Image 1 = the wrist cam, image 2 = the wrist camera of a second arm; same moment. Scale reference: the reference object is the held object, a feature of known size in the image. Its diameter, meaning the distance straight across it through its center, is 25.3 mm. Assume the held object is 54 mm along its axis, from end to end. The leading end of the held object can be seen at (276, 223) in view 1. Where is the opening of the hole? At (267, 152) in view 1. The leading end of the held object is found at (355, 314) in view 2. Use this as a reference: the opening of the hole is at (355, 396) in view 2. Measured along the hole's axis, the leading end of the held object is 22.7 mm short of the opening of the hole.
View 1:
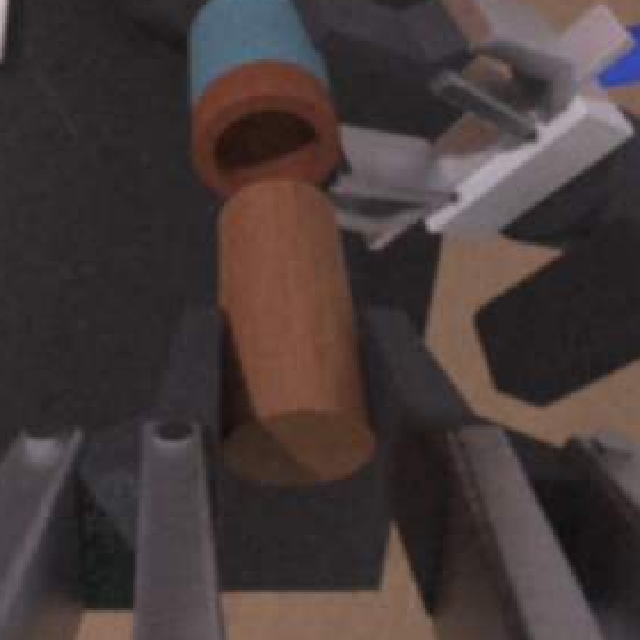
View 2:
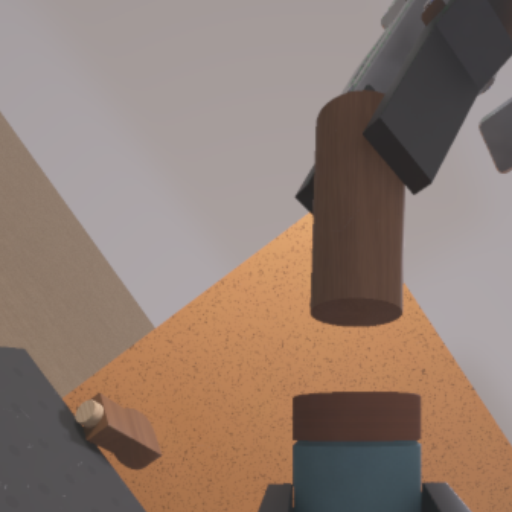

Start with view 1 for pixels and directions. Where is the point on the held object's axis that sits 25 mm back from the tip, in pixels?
(285, 314)
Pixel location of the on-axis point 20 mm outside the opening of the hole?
(275, 214)
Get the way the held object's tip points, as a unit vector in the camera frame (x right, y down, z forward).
[-0.01, -0.74, 0.68]
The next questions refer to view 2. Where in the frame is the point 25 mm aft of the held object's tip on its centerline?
(358, 225)
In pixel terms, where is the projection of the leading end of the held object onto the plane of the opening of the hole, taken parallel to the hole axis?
(356, 396)
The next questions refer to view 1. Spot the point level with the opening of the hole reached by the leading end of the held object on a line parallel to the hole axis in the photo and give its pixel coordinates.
(267, 152)
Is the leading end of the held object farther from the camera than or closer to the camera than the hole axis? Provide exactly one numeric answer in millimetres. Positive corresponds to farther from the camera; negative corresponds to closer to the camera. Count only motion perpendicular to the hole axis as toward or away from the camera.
0.0
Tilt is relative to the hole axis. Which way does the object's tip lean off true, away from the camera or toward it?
Away
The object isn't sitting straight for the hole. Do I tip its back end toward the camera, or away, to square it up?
Away
